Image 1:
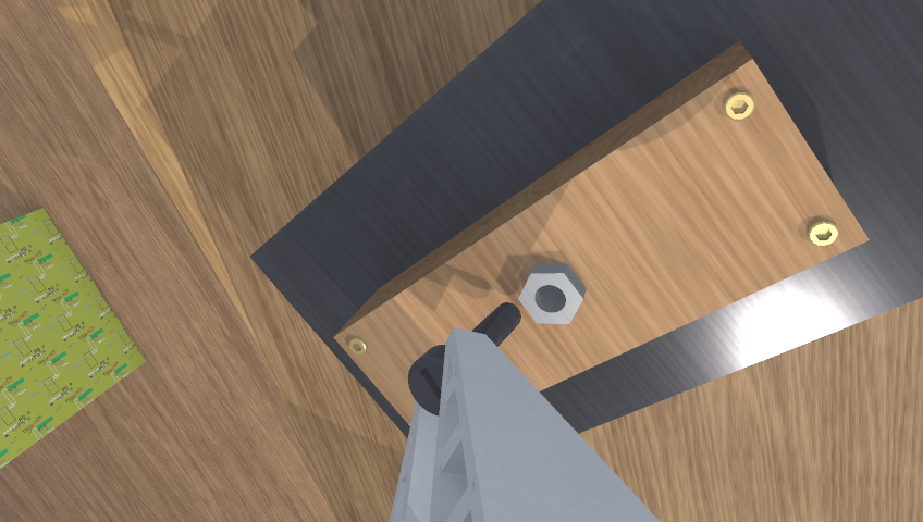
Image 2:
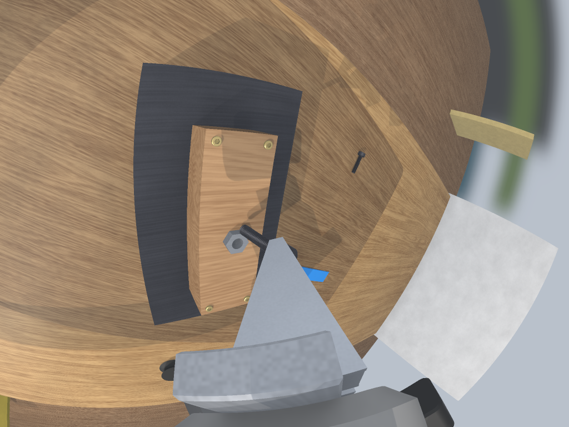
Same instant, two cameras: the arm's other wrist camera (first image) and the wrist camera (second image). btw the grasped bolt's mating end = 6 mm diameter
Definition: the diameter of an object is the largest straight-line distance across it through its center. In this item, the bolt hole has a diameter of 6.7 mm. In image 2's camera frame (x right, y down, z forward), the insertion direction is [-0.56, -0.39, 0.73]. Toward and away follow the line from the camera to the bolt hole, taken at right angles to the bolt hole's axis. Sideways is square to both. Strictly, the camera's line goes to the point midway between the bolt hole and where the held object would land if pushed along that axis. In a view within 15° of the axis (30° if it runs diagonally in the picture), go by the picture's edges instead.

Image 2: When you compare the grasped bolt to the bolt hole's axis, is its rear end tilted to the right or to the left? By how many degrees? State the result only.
Right, 8°

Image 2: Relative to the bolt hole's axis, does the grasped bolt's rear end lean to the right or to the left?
Right

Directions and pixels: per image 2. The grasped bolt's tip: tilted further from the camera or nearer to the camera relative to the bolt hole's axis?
Nearer

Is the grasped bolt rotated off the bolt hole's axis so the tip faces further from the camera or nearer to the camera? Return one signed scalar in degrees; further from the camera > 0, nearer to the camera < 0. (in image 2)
-6

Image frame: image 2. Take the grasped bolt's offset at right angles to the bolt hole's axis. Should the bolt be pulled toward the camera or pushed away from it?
pushed

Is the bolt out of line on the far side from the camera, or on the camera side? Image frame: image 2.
On the camera side, 6 mm.

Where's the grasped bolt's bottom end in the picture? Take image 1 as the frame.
(509, 314)

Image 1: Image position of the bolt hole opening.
(550, 299)

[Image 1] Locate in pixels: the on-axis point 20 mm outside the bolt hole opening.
(529, 350)

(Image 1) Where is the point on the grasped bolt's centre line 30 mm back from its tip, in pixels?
(447, 376)

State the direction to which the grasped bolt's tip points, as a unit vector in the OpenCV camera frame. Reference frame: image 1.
[0.43, -0.30, 0.85]

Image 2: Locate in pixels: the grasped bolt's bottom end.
(243, 229)

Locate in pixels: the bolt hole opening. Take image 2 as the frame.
(237, 243)

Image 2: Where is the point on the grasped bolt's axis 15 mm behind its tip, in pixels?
(261, 241)

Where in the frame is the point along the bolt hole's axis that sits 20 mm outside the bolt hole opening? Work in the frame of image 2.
(254, 263)

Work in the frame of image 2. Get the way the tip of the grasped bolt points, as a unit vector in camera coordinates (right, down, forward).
[-0.70, -0.35, 0.62]

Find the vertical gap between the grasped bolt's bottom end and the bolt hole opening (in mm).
1 mm

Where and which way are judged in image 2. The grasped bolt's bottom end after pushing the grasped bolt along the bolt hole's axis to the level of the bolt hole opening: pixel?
(242, 228)

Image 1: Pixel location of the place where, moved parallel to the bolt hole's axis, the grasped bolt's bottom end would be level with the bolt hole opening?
(510, 311)

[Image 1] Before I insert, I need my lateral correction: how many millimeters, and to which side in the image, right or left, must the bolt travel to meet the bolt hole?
7 mm, right

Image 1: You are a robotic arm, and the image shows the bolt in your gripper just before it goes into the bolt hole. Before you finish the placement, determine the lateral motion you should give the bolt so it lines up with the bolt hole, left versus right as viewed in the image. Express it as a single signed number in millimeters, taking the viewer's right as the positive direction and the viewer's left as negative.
+7 mm

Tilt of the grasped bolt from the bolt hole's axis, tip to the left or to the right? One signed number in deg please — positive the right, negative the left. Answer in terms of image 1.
9
